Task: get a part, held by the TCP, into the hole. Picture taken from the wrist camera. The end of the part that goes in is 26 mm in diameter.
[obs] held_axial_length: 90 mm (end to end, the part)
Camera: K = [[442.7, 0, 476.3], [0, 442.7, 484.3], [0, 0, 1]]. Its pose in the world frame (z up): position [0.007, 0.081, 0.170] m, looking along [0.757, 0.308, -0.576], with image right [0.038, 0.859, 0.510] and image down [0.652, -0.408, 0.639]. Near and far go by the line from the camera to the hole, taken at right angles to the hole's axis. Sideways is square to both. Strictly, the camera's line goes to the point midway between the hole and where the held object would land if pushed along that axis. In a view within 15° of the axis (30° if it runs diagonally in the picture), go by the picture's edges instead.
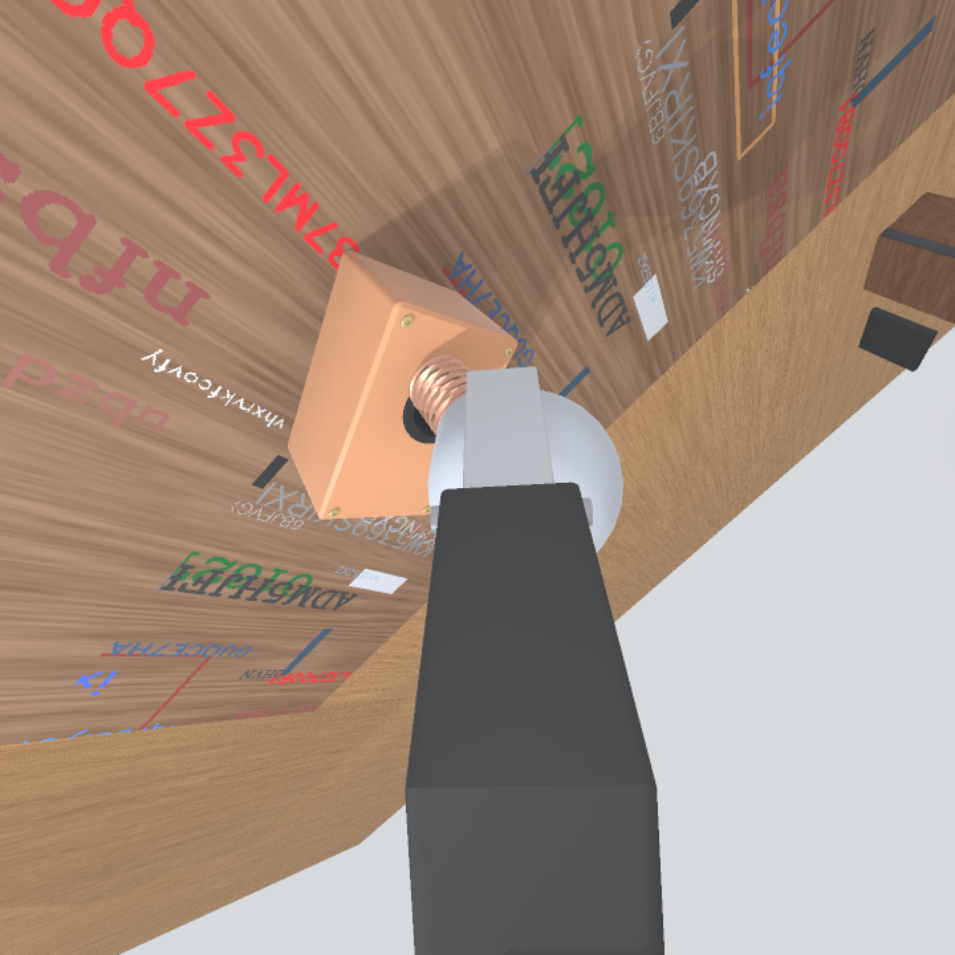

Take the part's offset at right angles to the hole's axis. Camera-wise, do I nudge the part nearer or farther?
farther
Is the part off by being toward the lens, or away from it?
Toward the lens, 13.5 mm.
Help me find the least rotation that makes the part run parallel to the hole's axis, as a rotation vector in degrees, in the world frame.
[-1, -2, 0]
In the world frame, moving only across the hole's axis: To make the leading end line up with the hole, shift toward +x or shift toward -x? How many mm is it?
+x, 14.6 mm
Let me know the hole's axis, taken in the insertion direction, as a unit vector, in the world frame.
[0.00, 0.00, -1.00]
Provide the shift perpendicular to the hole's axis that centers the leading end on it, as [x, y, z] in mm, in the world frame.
[14.6, 1.0, 0.0]
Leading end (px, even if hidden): (437, 382)
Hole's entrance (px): (442, 410)
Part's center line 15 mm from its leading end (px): (455, 404)
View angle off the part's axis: 43 deg
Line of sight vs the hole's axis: 45 deg
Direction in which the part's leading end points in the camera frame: [-0.50, -0.67, 0.56]
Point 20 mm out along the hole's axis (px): (466, 437)
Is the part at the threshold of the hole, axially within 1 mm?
Yes
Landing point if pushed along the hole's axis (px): (436, 381)
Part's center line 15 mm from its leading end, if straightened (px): (456, 403)
